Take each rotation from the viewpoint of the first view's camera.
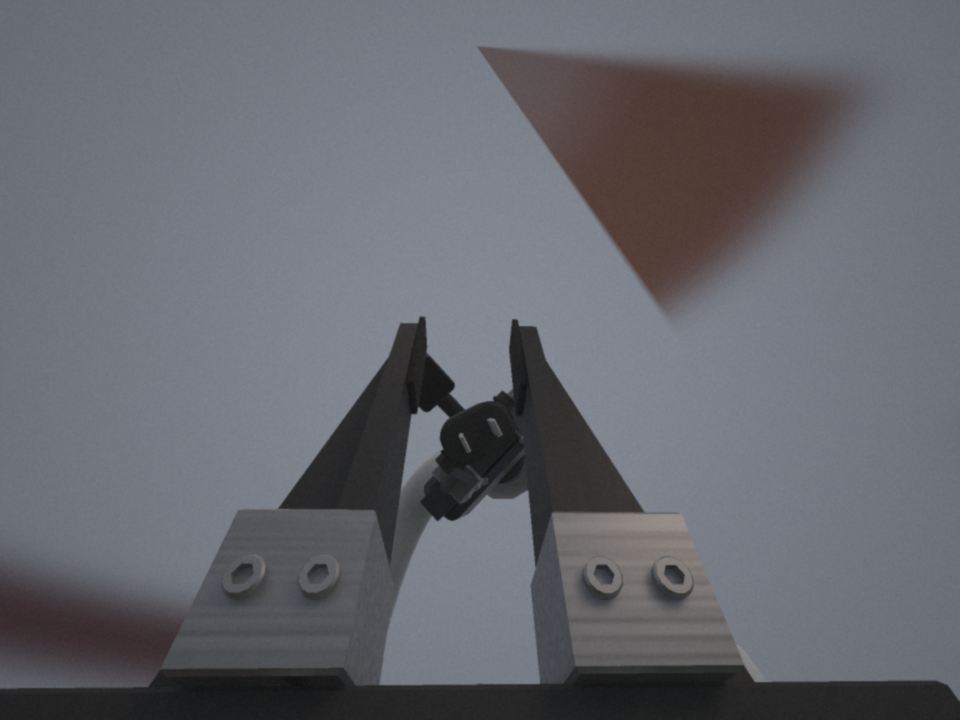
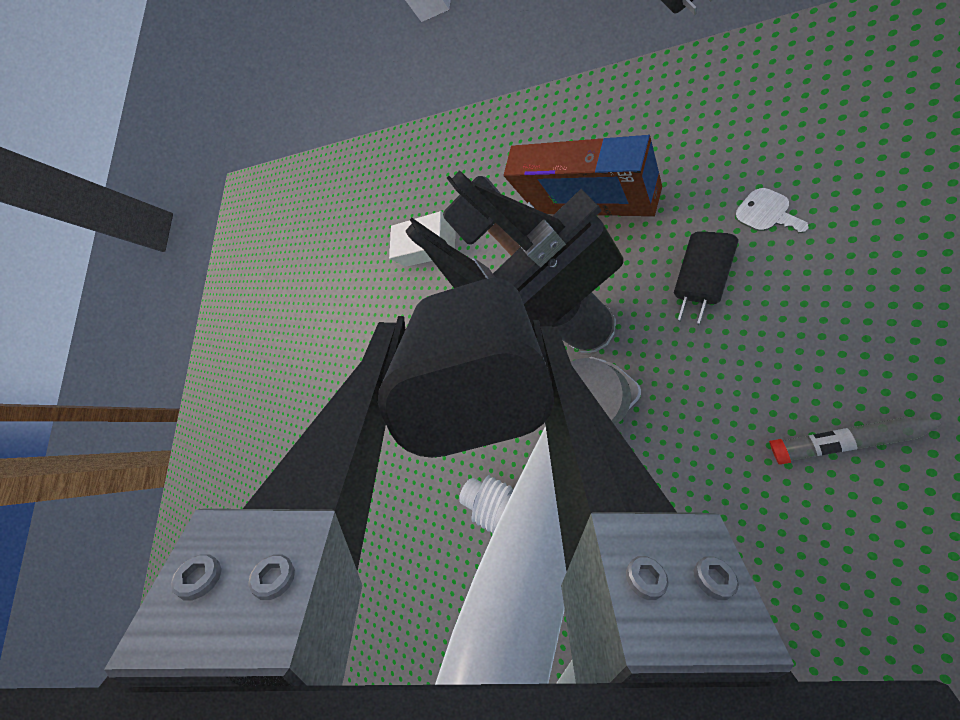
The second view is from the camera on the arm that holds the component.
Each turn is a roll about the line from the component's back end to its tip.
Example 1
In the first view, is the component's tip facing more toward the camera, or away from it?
toward
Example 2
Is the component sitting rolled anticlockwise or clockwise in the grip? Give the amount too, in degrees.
18.8 degrees clockwise
